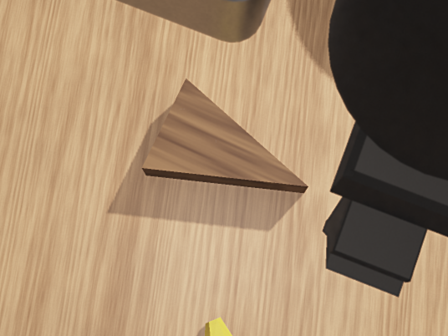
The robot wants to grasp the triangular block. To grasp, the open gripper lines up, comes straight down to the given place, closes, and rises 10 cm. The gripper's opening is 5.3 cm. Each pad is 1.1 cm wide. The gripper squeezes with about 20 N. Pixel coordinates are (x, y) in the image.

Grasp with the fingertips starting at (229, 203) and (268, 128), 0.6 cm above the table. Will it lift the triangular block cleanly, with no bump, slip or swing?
Yes
